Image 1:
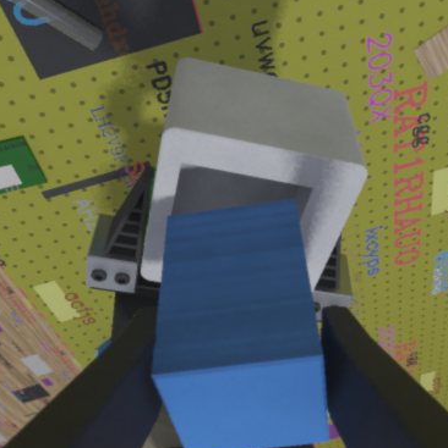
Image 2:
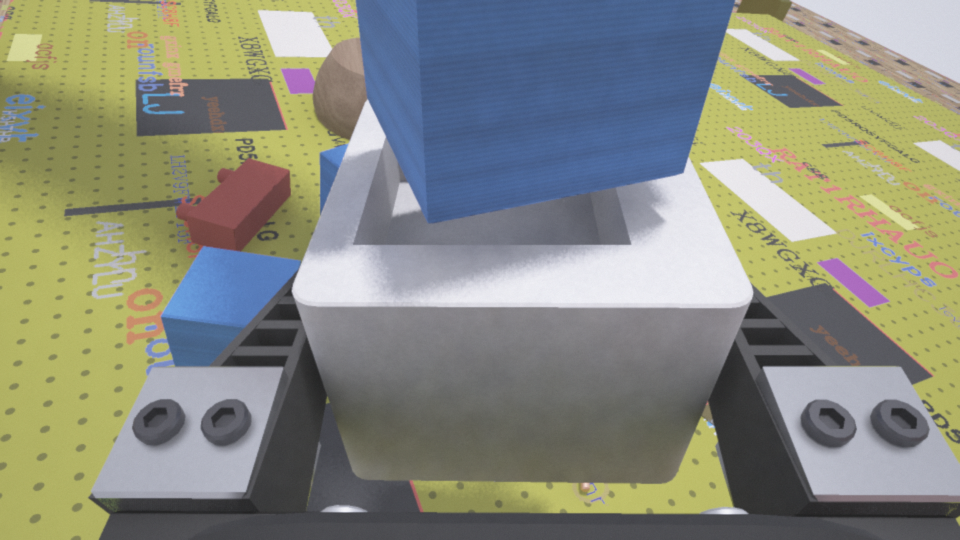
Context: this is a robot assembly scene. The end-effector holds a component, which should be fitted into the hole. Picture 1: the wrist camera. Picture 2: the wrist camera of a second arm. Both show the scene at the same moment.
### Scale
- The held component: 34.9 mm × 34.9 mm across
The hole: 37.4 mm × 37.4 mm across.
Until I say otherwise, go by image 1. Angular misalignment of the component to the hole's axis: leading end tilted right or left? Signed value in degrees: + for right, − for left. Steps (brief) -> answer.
Leading end at (240, 251)
50 mm back along its center line: (247, 405)
If it were straight, that would be at (239, 406)
The difference has a component of 8.8 px right
At about 4.48 px/mm, that's 8.8 / 4.48 = 2.0 mm
Its back end leans asin(2.0 / 50) = 2° that way, so its leading end points left
Final answer: -2
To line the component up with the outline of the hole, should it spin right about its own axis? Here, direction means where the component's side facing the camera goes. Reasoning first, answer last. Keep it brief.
Across its leading end, its midline runs from (183, 258) to (297, 244)
Matched to the hole, that would run from (183, 243) to (295, 259)
So it's rolled about 21° left
Final answer: yes
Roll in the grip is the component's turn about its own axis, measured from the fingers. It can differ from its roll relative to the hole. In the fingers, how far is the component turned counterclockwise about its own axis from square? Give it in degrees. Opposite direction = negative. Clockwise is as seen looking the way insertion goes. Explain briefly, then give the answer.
Across its leading end, its midline runs from (183, 258) to (297, 244)
Square in the fingers, that would run from (182, 253) to (297, 250)
So it's rolled about 8° counterclockwise
Final answer: 8
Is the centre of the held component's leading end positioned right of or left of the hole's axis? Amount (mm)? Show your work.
Leading end at (240, 251), hole at (233, 225)
Gap along the axis ≈ 7.6 mm
Pushed straight in, it lands at (240, 234)
Its miss has a component of 6.7 px right
Scale that way ≈ 3.34 px/mm
Offset = 6.7 / 3.34 = 2.0 mm
Final answer: right, 2.0 mm
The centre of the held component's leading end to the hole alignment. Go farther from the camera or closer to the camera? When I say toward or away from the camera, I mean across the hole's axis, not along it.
closer
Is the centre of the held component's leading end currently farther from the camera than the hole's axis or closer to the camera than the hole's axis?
farther
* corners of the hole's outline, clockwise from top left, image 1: (181, 162), (313, 187), (277, 277), (162, 258)
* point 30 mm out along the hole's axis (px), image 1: (232, 301)
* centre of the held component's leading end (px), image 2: (510, 136)
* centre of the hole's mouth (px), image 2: (492, 170)
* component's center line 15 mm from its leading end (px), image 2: (516, 30)
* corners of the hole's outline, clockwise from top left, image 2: (391, 116), (595, 115), (631, 245), (352, 244)
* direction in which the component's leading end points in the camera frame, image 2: [-0.02, 0.75, 0.66]
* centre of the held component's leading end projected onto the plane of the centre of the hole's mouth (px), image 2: (509, 180)
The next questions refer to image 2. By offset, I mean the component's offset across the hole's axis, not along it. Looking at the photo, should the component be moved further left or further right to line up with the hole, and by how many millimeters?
Further left, 2.7 mm
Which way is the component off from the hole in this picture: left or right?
right
